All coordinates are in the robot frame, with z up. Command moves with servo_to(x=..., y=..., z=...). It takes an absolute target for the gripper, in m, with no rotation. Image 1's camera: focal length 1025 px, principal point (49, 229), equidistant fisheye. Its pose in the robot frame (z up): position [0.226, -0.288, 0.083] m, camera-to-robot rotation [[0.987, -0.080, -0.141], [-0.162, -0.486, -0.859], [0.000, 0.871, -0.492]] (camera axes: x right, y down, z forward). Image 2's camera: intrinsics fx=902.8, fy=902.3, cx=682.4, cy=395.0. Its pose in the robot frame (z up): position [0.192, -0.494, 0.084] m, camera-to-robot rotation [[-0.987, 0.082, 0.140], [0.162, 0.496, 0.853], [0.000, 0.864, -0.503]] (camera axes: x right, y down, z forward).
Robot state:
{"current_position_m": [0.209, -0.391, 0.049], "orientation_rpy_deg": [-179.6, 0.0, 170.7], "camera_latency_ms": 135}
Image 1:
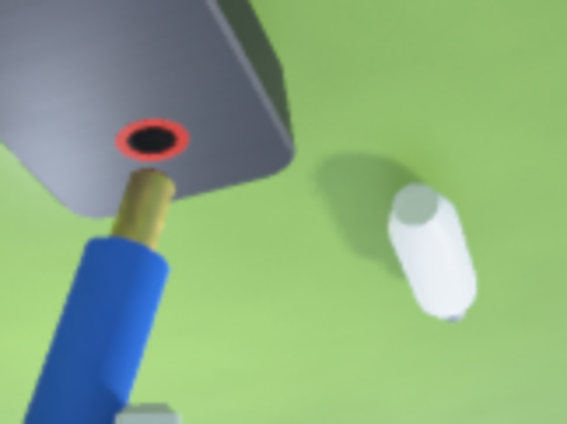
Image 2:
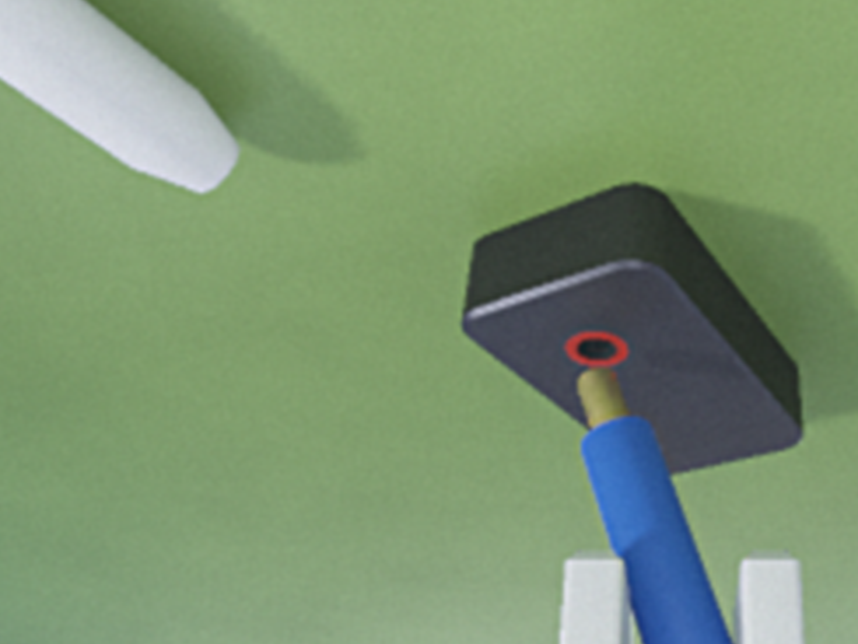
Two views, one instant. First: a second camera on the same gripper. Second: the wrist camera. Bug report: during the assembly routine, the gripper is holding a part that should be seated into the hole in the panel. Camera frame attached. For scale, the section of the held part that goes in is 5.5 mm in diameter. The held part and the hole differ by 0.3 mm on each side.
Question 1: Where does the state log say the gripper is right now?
[0.209, -0.391, 0.049]

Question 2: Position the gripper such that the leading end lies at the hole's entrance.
servo_to(x=0.209, y=-0.390, z=0.044)

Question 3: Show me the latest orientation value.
[-179.6, 0.0, 170.7]

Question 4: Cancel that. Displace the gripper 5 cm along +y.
servo_to(x=0.209, y=-0.341, z=0.049)
